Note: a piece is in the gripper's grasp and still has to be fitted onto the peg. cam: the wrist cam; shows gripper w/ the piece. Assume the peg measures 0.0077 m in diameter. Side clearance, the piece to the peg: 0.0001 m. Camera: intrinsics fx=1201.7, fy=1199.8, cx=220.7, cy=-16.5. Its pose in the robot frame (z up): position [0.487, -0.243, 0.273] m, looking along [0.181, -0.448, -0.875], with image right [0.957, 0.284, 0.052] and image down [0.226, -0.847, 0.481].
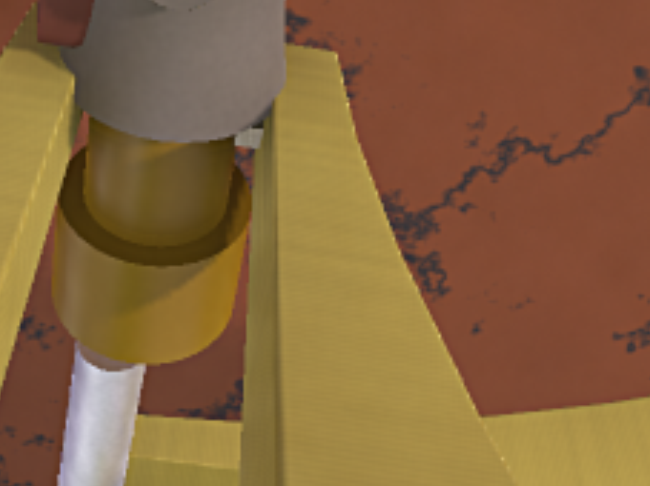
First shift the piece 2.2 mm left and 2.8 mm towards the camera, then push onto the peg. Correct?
No. That move goes the wrong way. Shift the piece 2.2 mm left and 2.8 mm away from the camera. Then push it straight on.

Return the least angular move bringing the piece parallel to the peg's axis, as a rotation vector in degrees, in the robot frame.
[0, 0, -2]

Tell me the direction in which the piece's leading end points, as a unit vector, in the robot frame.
[0.17, -0.98, -0.10]

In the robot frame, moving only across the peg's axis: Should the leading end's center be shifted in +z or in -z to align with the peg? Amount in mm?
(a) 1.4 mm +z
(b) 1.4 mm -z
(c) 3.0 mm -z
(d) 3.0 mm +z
c

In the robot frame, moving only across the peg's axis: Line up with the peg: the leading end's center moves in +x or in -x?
-x
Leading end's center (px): [143, 291]
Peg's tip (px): [112, 341]
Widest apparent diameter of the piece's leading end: 182 px
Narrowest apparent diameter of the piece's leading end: 140 px
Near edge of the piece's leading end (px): [132, 365]
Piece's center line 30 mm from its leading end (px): [173, 51]
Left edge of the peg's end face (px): [77, 336]
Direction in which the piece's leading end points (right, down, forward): [-0.12, 0.82, 0.55]
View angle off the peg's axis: 39°
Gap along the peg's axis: 11.6 mm
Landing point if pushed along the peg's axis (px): [130, 366]
